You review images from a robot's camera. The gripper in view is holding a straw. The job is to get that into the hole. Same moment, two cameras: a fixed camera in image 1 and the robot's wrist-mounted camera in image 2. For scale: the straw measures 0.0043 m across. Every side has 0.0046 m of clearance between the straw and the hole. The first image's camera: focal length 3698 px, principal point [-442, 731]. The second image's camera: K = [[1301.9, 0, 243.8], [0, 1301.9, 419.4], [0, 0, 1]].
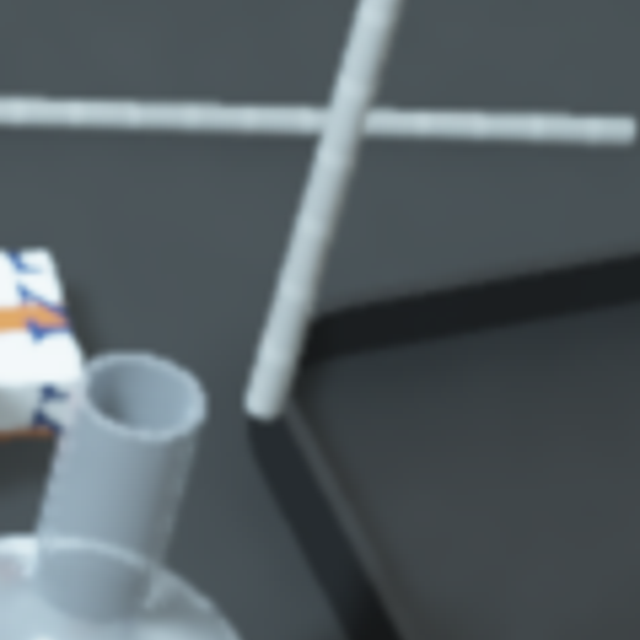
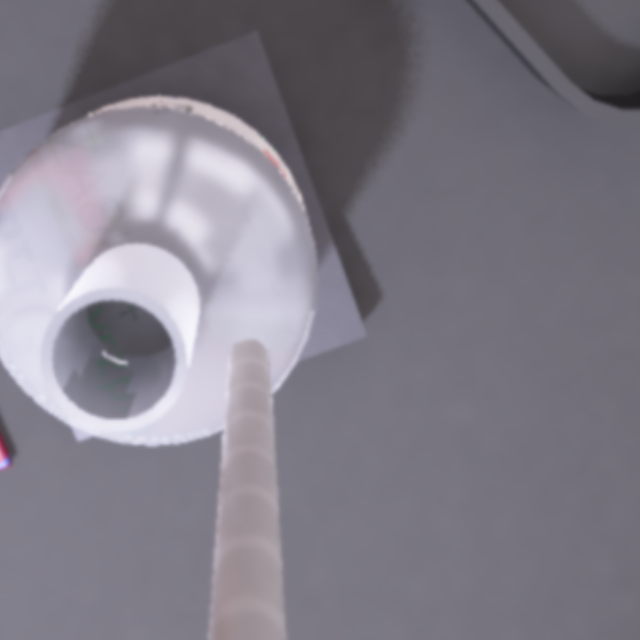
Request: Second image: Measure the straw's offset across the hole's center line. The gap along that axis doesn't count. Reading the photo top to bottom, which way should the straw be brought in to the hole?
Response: Toward the bottom

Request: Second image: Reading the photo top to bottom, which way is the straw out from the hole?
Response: Toward the top

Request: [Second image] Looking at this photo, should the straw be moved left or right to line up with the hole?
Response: It should be moved left.

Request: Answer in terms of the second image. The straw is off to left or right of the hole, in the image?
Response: Right

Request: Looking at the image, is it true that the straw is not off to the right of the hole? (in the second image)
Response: No
